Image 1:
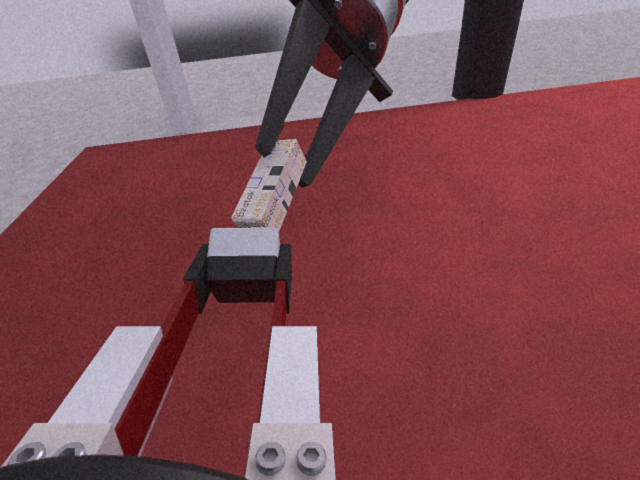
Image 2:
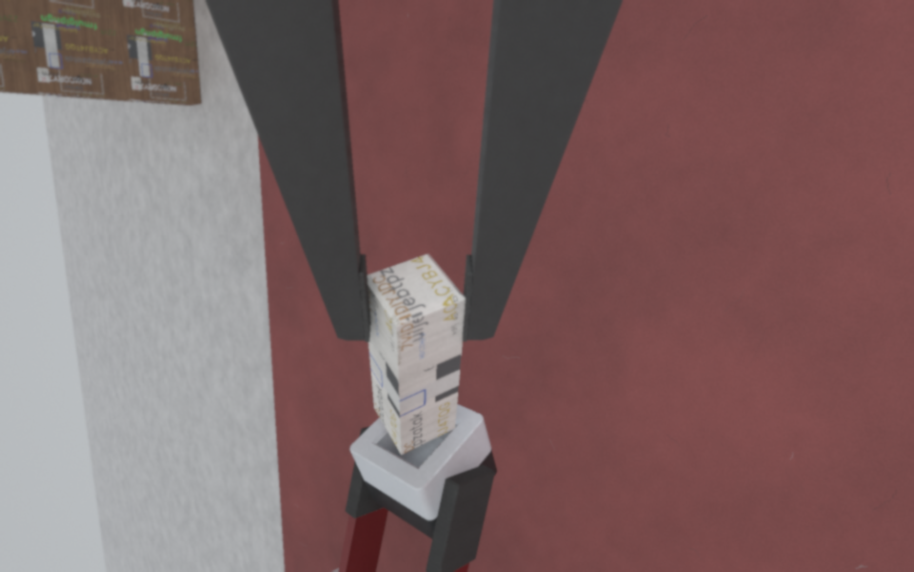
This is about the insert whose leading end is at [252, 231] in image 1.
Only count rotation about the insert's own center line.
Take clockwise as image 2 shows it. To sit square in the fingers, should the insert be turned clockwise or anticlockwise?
clockwise
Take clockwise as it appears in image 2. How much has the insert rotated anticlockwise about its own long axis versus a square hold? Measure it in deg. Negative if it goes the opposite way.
28
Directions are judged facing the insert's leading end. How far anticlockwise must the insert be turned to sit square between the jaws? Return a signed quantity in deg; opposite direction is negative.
28
